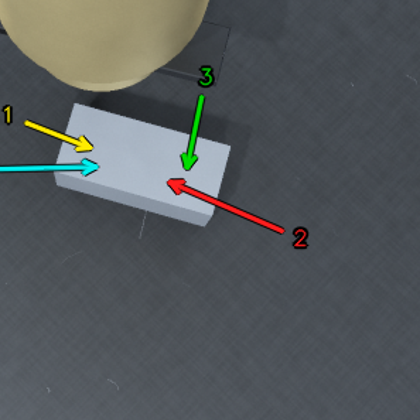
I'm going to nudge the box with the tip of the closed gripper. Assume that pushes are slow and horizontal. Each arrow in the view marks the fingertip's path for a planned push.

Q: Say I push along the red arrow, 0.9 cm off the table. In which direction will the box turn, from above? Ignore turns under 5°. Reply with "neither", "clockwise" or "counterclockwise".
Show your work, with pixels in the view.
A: The push goes from (282, 230) to (170, 182).
In the view, it goes mostly left.
The center of mass is at (141, 166).
The push's line passes through the center of mass.
Pushing left, through the center of mass, slides it with almost no turn.
Answer: neither
